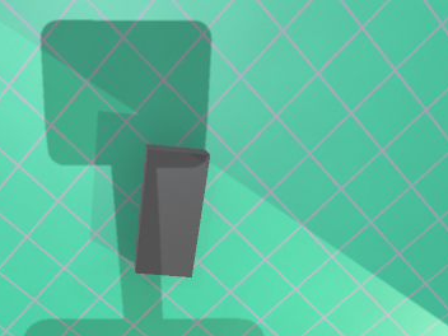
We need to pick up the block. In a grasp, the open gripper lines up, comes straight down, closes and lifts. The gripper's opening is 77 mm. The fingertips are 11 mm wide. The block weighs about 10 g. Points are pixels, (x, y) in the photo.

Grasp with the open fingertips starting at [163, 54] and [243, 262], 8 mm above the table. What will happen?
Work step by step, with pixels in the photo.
Way in: clear.
The fingers overlap it by 4 mm from their tips.
They meet a corner or a slope.
That's too steep for friction to hold.
Answer: It slips out as the fingers close.
